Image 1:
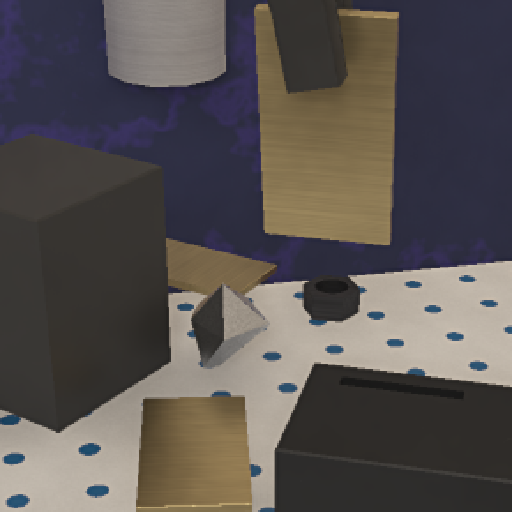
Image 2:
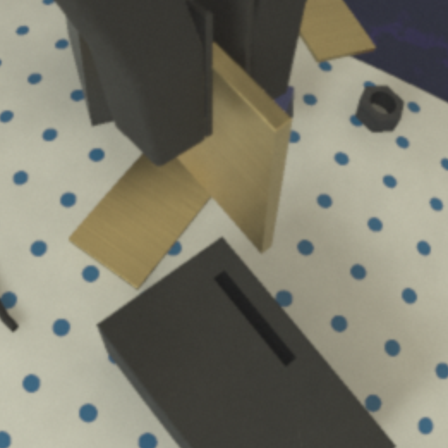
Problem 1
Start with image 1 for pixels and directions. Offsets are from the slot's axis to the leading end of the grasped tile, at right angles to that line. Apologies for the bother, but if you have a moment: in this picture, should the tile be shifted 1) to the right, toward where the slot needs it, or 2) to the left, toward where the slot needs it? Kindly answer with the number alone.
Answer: 1

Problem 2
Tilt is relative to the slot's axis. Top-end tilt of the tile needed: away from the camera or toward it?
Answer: The top end needs tilting 10° away from the camera.

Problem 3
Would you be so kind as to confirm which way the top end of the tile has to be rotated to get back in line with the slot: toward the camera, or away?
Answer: Away

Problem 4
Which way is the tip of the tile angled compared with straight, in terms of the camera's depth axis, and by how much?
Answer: Away from the camera, 10°

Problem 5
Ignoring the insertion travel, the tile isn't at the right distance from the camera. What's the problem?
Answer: It's too far from the camera.
